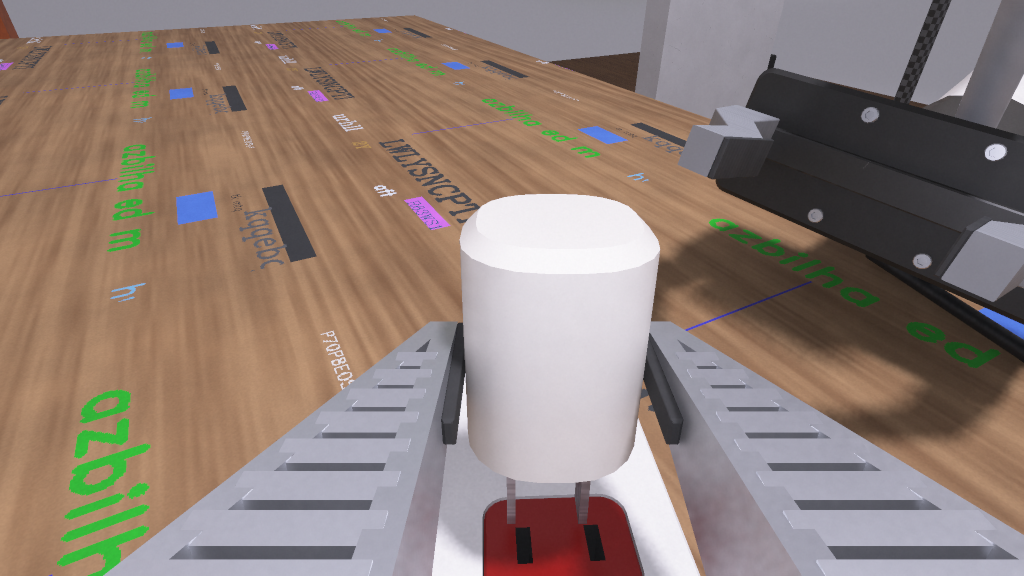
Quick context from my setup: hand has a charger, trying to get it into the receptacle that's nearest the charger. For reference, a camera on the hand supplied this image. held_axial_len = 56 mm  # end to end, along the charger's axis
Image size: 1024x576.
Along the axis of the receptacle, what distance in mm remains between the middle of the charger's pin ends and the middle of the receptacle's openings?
3.7 mm
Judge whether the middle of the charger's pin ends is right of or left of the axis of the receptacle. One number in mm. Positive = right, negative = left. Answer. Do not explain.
-2.7
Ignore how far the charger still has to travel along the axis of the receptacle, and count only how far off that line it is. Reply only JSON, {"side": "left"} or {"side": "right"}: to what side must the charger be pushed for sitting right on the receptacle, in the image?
{"side": "right"}
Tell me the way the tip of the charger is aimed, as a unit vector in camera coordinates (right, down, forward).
[0.00, 0.90, 0.44]
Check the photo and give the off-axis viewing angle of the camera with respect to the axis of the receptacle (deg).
38.9°
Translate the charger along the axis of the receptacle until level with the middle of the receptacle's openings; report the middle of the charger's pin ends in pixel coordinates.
(545, 525)
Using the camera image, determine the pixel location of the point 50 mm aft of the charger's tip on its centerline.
(556, 260)
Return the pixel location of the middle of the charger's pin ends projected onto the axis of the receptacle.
(559, 529)
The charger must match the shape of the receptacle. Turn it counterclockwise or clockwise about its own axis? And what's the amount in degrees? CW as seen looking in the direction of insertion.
counterclockwise, 2.7°
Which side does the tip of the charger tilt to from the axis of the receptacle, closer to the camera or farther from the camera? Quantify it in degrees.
farther, 0.1°
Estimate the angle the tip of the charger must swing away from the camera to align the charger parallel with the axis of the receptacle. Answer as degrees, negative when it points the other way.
-0.1
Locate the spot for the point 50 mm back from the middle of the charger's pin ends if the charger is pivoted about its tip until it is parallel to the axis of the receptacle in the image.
(556, 259)
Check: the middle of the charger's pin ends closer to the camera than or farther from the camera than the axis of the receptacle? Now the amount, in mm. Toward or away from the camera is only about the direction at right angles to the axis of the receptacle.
farther, 3.6 mm
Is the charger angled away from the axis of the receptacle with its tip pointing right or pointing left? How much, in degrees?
0.0°
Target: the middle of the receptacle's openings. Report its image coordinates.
(559, 543)
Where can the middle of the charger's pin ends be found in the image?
(545, 511)
